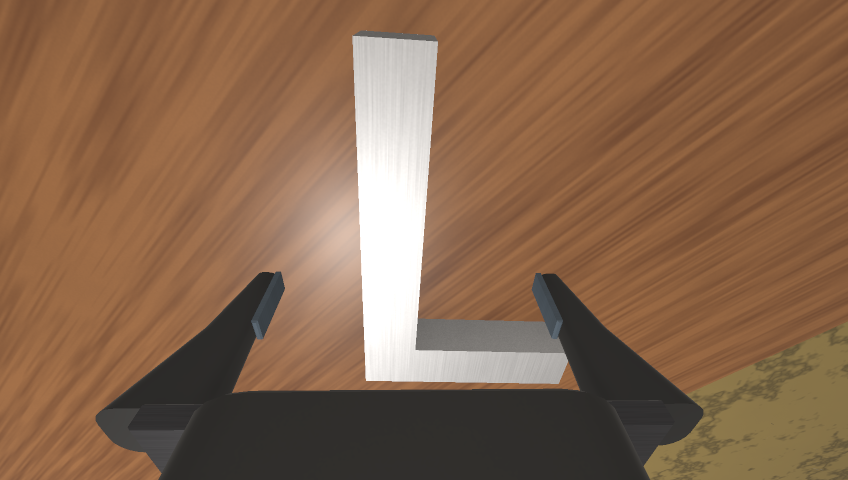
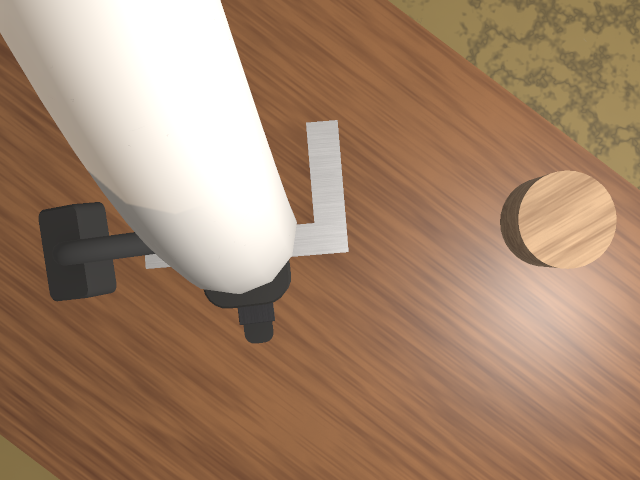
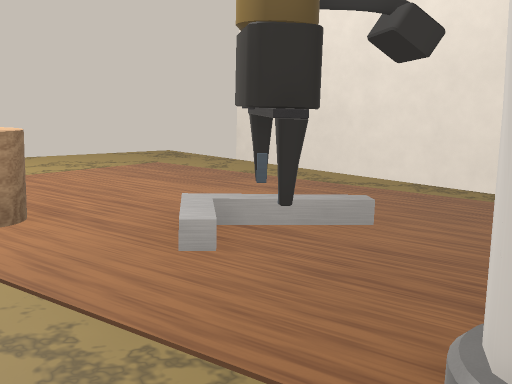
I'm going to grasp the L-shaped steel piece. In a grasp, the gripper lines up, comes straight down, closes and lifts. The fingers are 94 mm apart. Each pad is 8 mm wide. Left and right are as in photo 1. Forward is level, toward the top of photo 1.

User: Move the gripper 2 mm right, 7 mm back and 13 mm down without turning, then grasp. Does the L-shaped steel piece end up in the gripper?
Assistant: Yes.

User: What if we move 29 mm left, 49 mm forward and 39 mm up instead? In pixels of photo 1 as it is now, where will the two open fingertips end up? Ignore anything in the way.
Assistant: [38, 220] and [487, 224]

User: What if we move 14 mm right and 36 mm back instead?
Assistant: [333, 345] and [550, 344]

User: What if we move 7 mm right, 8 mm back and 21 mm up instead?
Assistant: [292, 336] and [567, 335]

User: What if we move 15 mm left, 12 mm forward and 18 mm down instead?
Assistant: [252, 228] and [489, 230]

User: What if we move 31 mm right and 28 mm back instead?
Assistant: [371, 330] and [594, 330]
